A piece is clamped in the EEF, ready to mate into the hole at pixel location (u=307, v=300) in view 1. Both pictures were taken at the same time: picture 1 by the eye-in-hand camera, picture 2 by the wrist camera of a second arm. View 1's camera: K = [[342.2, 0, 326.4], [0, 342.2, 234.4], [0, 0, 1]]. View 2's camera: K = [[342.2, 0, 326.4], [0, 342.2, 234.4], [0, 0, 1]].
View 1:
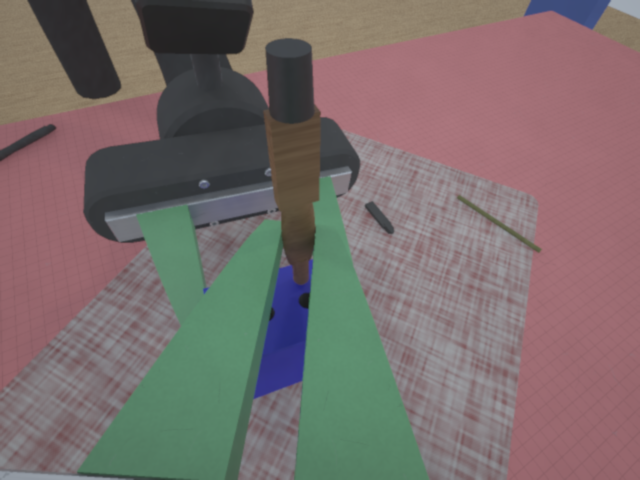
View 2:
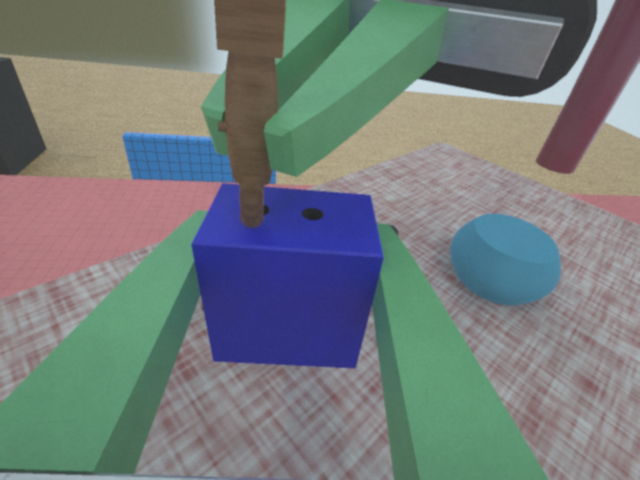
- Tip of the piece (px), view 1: (301, 279)
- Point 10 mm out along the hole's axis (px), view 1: (308, 288)
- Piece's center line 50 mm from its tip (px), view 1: (296, 192)
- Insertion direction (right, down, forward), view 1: [-0.10, 0.60, 0.79]
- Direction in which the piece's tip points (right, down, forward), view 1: [-0.03, 0.64, 0.77]
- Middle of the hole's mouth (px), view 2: (258, 209)
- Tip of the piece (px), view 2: (251, 221)
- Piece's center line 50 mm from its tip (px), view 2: (251, 33)
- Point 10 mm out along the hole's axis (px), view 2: (257, 182)
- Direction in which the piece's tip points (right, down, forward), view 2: [-0.14, 0.75, 0.65]
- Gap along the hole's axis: 1.7 mm
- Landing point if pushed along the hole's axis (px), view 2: (252, 226)
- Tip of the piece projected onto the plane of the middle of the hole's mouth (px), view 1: (301, 281)

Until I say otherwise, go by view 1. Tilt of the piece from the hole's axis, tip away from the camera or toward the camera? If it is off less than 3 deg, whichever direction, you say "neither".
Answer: neither

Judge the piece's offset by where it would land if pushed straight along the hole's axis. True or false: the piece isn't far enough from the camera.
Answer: False

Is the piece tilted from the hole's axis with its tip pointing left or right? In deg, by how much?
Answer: Right, 4 deg

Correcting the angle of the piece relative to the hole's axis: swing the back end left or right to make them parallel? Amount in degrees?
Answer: Right, 4 deg
